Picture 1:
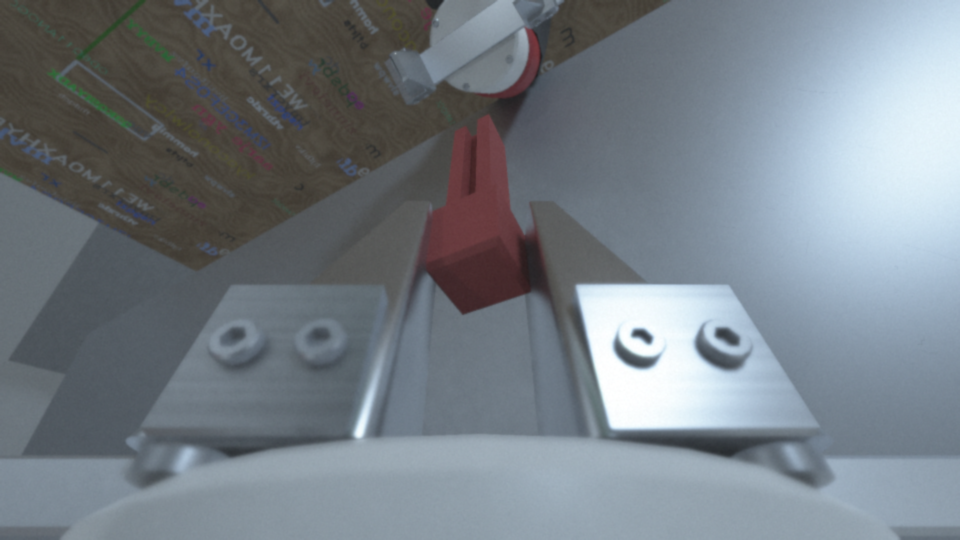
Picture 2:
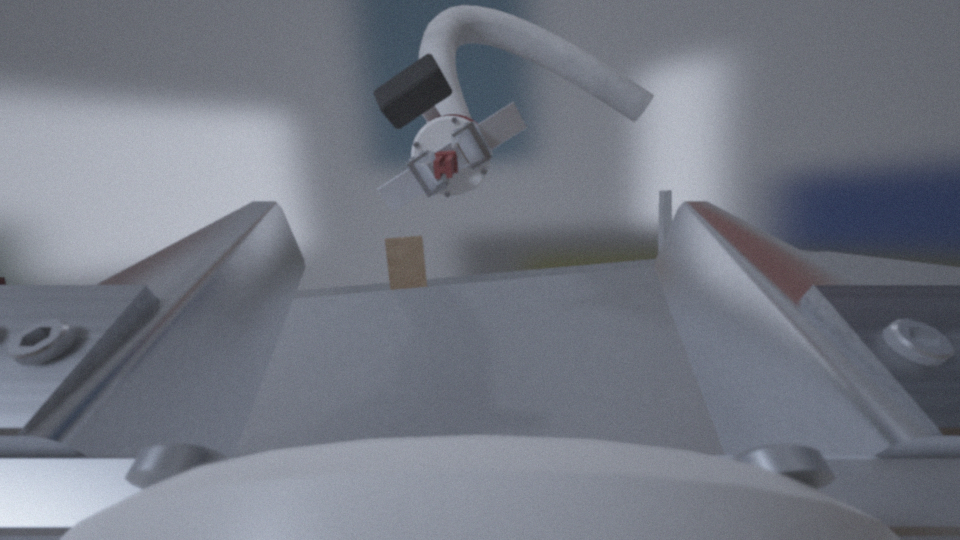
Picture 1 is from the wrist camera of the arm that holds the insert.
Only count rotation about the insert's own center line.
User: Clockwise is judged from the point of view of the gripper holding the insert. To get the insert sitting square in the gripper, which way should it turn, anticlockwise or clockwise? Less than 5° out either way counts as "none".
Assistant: Clockwise
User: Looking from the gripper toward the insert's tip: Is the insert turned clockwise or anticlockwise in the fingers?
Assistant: Anticlockwise
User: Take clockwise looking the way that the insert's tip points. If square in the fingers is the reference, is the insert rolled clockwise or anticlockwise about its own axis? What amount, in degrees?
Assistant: 27° anticlockwise
